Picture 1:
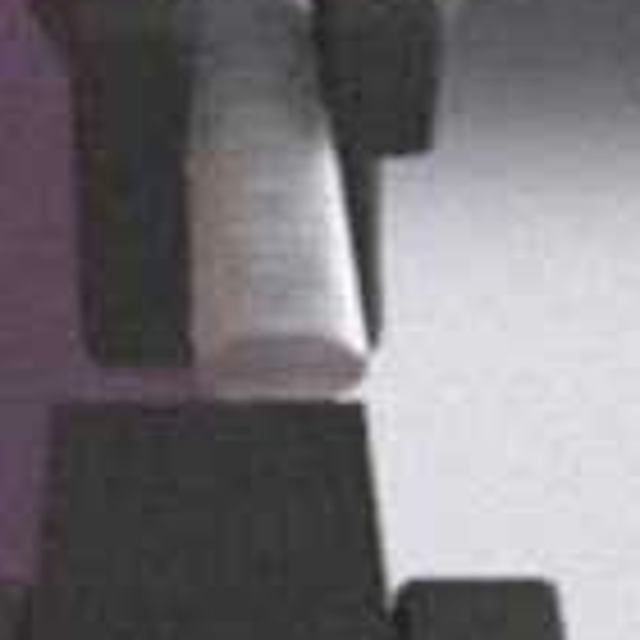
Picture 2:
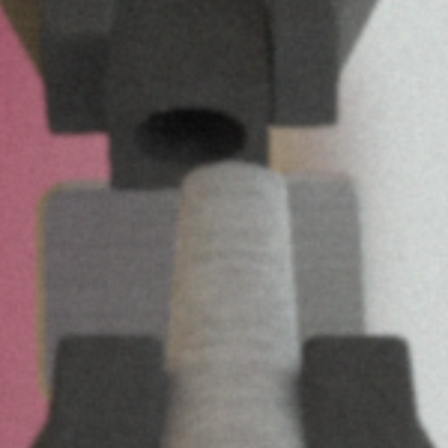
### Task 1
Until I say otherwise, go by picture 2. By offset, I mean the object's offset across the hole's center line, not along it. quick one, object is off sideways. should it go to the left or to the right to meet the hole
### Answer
to the left

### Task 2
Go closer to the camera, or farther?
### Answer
Closer.

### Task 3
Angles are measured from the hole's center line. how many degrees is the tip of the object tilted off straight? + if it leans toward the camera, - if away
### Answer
-2°

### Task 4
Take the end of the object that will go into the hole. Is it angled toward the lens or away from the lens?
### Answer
Away from the lens
